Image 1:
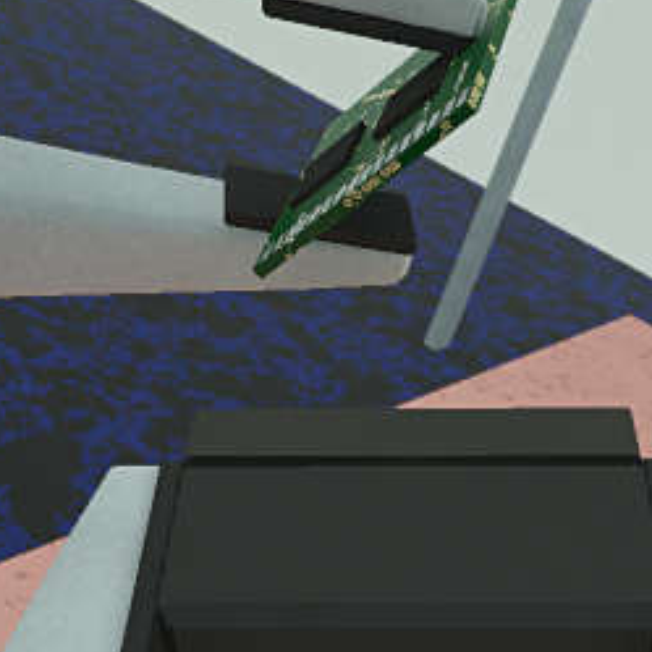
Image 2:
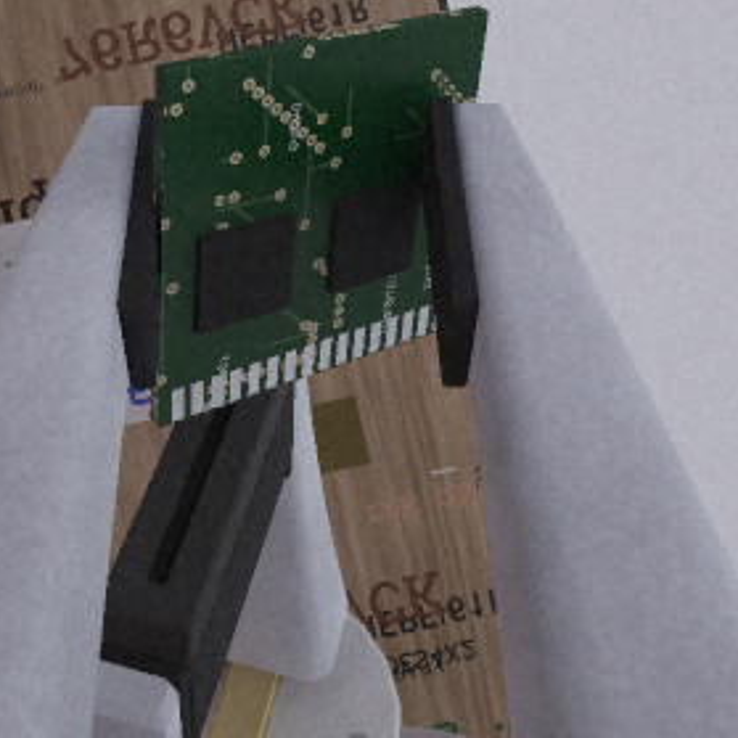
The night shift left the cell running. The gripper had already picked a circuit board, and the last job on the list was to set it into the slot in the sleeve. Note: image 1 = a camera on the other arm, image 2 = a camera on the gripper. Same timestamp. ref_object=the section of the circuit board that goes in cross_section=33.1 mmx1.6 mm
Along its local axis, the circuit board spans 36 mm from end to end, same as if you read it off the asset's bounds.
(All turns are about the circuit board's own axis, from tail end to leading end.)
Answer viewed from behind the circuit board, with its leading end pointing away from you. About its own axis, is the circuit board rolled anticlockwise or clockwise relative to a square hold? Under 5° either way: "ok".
anticlockwise
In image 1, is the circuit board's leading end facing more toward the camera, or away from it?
toward
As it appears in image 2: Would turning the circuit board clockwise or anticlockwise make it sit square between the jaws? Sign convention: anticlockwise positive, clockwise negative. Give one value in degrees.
-32
